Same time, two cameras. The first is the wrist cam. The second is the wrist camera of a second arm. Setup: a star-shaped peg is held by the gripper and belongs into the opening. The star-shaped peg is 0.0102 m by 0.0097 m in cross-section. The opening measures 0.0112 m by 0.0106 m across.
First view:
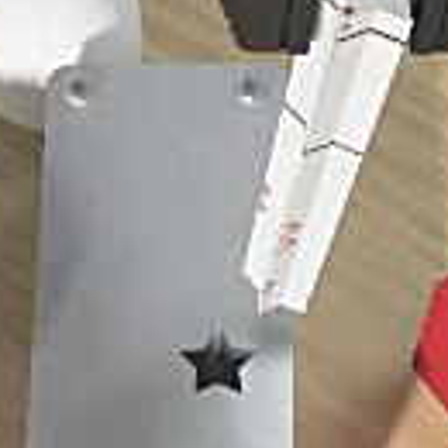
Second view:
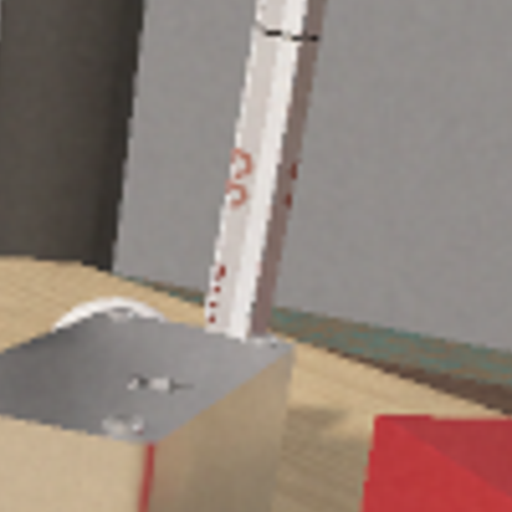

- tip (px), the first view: (279, 283)
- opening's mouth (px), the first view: (218, 363)
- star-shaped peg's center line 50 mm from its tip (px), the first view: (336, 104)
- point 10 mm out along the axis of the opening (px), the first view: (218, 332)
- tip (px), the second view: (232, 329)
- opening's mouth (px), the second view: (157, 383)
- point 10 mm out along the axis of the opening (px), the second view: (166, 320)
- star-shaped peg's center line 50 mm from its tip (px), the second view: (288, 12)
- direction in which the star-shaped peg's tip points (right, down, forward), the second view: [-0.14, 0.97, 0.22]
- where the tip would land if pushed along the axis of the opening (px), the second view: (225, 384)
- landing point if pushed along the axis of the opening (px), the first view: (277, 312)

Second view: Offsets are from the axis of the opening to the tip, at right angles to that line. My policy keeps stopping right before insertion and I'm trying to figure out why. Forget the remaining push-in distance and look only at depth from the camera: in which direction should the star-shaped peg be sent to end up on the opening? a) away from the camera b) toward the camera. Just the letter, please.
b

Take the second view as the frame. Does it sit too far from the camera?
Yes.

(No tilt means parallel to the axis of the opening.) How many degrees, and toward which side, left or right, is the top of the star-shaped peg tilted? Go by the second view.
2.6 degrees, right

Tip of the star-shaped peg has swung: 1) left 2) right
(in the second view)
1

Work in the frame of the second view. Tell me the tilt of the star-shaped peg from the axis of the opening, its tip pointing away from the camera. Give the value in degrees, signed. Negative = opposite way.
6.6

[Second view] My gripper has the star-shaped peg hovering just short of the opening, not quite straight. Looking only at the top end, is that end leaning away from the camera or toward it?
Toward the camera.

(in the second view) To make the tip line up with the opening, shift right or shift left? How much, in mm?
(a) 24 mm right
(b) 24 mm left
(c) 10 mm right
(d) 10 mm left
d

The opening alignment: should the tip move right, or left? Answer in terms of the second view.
left

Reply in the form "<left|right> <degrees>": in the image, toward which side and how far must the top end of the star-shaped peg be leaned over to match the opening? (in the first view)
left 4.5

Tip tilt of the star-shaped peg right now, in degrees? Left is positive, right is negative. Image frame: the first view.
+4.5°
